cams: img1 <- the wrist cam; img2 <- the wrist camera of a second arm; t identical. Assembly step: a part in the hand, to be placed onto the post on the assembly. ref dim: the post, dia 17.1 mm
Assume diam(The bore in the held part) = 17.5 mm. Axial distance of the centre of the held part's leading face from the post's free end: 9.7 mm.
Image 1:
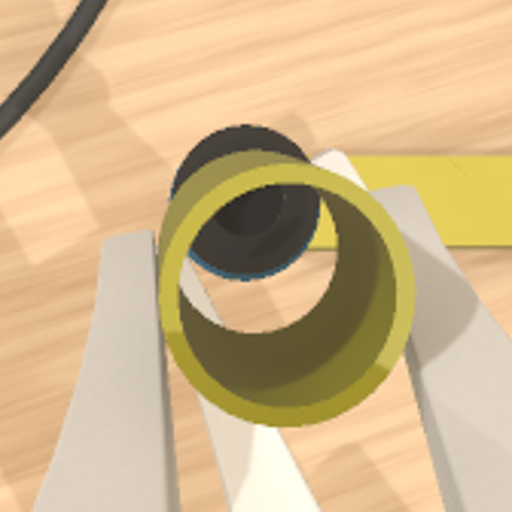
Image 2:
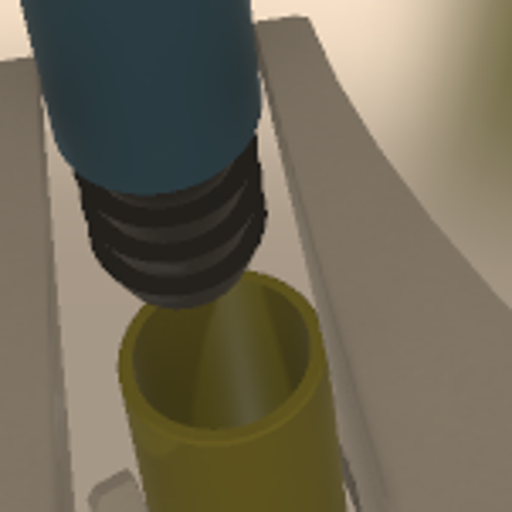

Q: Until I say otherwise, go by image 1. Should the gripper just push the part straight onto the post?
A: Not yet. Swing the part's rear end 2.9° left and 5.1° up in the image, pivoting on its leading end. Shift the part 1 mm left and 6 mm up in the image. Then push it straight on.

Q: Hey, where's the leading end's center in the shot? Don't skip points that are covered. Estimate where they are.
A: [255, 248]

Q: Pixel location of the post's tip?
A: [246, 197]

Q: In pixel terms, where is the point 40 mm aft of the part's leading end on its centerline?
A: [286, 291]

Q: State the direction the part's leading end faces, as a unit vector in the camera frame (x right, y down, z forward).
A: [-0.10, 0.16, 0.98]

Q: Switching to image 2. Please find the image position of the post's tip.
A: [183, 248]

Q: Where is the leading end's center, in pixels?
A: [221, 351]

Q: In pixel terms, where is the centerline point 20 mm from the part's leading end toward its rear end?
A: [243, 478]

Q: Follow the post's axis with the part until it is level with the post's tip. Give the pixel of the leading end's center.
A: [211, 292]

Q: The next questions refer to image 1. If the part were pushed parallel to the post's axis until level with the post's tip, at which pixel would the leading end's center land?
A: [254, 248]
